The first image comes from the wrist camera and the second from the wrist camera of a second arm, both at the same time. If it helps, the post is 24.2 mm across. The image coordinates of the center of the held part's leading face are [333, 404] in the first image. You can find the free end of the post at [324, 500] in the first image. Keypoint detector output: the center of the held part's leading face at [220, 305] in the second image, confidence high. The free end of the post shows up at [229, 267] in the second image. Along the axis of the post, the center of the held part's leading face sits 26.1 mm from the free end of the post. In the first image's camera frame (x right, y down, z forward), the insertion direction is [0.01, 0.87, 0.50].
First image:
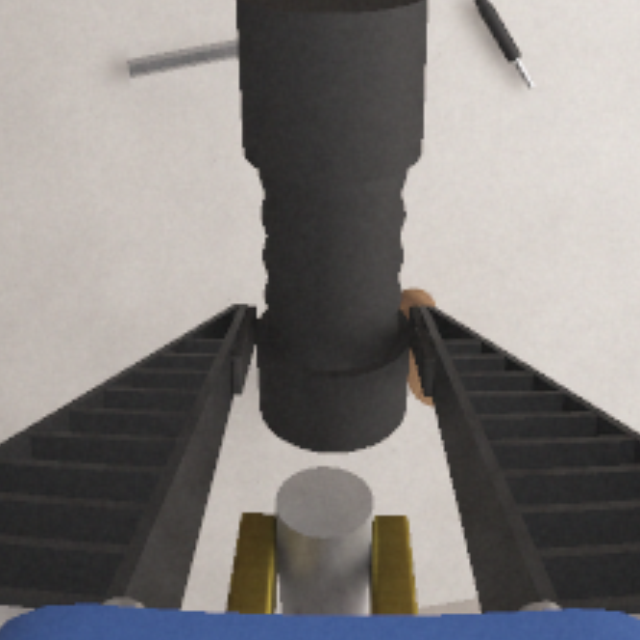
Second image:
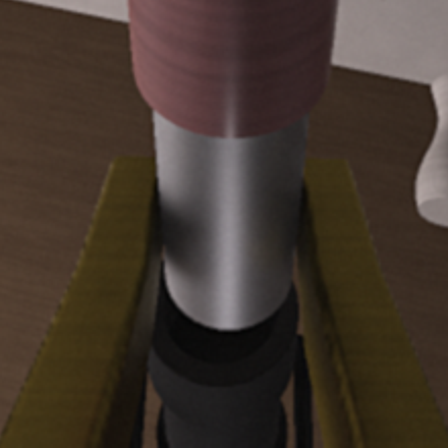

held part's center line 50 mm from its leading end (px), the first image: [333, 211]
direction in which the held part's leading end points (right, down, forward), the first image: [0.01, 0.87, 0.49]
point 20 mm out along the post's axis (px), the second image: [228, 319]
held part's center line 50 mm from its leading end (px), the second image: [221, 404]
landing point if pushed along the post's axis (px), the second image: [220, 237]
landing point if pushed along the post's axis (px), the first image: [332, 482]

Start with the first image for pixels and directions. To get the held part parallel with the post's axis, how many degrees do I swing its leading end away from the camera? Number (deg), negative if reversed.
0.5

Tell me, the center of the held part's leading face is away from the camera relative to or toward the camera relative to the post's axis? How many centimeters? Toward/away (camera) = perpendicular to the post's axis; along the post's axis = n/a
away, 0.63 cm

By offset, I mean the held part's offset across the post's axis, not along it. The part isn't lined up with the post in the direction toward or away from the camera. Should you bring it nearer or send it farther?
Nearer
